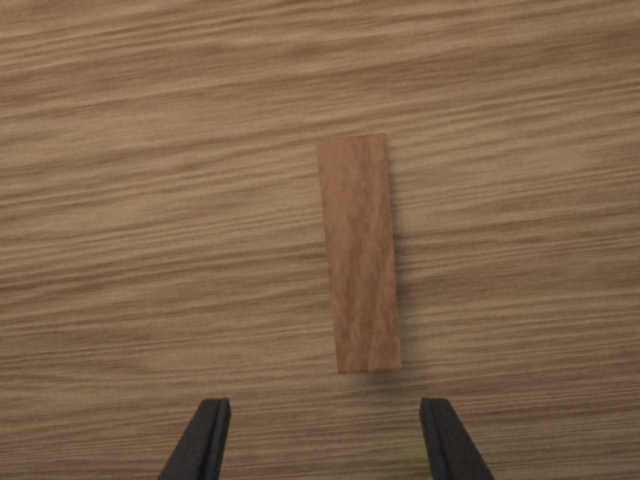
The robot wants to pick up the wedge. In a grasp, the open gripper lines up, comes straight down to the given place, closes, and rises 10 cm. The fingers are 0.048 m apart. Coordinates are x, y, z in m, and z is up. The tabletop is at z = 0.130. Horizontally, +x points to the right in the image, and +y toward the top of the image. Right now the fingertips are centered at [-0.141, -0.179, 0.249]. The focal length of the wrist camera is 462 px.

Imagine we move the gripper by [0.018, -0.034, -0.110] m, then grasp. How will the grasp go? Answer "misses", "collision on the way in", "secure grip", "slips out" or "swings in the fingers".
secure grip
